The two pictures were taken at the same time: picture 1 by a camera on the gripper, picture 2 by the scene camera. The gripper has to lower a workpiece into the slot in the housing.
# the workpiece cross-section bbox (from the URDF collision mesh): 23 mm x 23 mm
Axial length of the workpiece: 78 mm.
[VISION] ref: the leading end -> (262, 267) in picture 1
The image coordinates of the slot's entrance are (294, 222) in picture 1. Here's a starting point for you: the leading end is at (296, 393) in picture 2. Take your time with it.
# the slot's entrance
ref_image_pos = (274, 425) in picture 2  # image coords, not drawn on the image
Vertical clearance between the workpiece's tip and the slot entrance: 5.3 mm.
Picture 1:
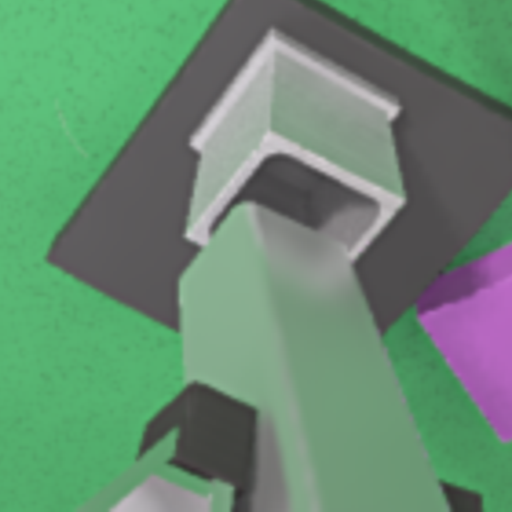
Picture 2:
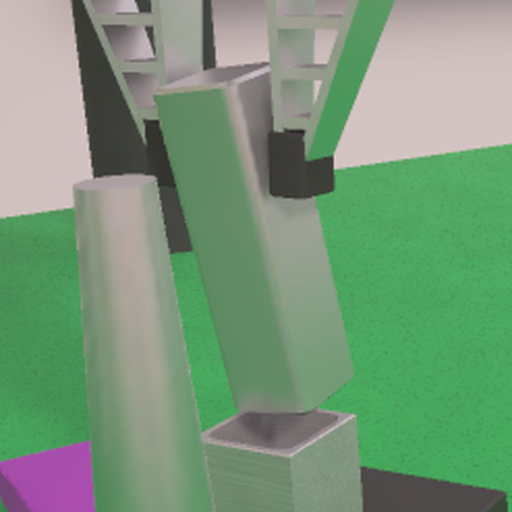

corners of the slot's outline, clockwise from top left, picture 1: (273, 145), (389, 205), (313, 292), (200, 236)
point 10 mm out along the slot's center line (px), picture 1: (294, 254)
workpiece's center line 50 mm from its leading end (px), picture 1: (305, 459)
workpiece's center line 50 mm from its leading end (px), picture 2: (247, 195)
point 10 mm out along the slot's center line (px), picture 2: (270, 386)
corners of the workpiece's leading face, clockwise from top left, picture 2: (236, 411), (285, 374), (355, 377), (308, 415)
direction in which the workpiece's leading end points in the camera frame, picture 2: [0.19, 0.92, 0.33]
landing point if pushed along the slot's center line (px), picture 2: (297, 414)
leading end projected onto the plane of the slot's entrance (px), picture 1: (263, 250)
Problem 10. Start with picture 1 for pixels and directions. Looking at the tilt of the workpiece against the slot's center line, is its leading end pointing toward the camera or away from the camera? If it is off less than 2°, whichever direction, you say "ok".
away
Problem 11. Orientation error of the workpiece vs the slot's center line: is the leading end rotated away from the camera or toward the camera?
away
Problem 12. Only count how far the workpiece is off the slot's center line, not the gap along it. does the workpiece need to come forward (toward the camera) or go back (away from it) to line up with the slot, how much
forward, 6.6 mm
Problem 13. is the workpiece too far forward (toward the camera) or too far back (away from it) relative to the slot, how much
too far back, 6.6 mm
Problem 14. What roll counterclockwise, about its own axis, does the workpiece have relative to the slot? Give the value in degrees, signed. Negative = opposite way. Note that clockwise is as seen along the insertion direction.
0
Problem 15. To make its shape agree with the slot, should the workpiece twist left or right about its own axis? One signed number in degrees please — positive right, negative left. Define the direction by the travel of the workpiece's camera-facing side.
0
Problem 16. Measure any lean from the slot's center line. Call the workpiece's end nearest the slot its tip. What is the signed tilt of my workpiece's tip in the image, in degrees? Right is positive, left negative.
-8°
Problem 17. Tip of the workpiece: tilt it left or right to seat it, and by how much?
Right by 8°
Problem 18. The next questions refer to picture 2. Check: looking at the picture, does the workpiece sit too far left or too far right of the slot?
Too far right
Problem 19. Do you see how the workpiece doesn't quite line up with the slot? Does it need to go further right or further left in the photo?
It needs to go further left.
